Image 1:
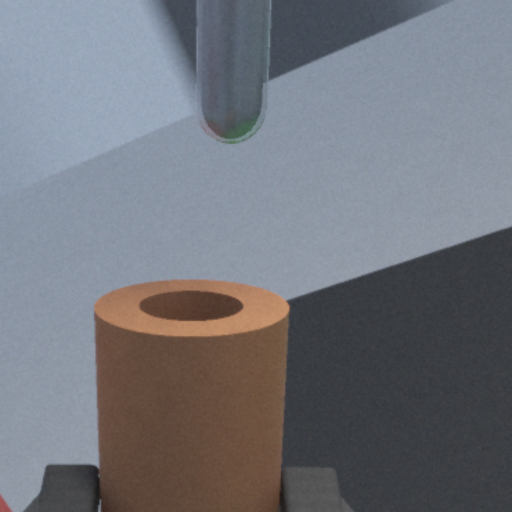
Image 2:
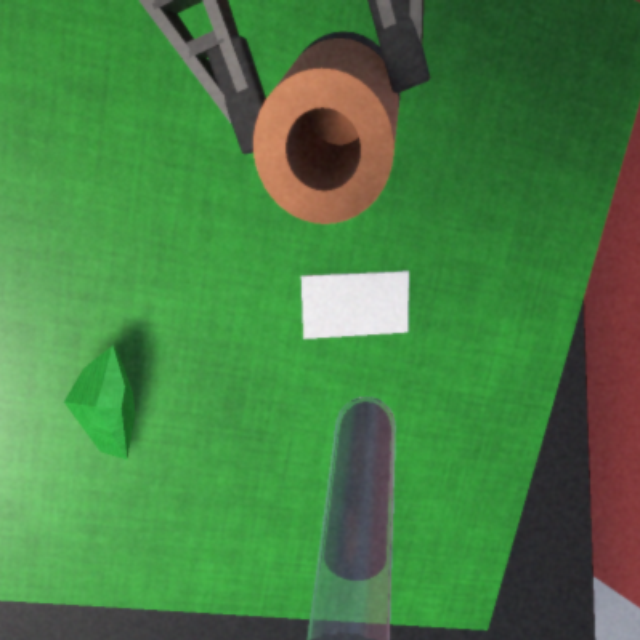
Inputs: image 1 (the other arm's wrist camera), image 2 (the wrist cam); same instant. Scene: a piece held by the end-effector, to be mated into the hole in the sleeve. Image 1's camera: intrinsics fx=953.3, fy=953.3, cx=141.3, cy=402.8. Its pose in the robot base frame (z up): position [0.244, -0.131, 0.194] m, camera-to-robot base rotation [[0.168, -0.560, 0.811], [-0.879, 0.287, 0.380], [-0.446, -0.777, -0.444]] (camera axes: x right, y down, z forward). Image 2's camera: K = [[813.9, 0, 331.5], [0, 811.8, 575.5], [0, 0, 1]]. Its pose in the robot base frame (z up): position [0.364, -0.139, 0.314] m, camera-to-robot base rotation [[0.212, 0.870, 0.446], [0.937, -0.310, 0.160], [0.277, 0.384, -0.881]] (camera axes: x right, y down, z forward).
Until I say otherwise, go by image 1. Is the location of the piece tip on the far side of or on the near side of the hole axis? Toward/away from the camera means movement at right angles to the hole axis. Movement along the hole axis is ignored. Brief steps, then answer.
Image 1: tip at (230, 143), hole at (191, 305)
Image 2: tip at (366, 411), hole at (323, 150)
Let g be the gap along the axis, d the offset away from image 1's camera, and s the offset to the right in image 1
s ≈ 5.8 mm
In image 1 it looks 29.1 mm out along the axis: 0.96 g + 0.29 d - 0.01 s = 29.1
In image 2 it looks 28.7 mm across the axis (right is positive): 0.68 d - 0.73 s = 28.7
Solving: g = 15.7 mm, d = 48.4 mm
So: far side
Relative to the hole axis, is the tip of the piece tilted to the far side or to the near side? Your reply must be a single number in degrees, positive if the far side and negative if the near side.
-2
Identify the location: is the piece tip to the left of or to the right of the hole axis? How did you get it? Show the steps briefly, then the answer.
Tip at (230, 143), hole at (191, 305)
Gap along the axis ≈ 15.8 mm
Pushed straight in, it lands at (228, 230)
Its miss has a component of 35.3 px right
Scale that way ≈ 6.13 px/mm
Offset = 35.3 / 6.13 = 5.8 mm
So: right
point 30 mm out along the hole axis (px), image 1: (193, 80)
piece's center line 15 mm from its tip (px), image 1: (232, 54)
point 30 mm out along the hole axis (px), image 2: (306, 194)
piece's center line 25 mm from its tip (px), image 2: (361, 479)
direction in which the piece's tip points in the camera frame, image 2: [0.07, -0.67, 0.74]
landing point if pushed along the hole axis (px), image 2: (370, 378)
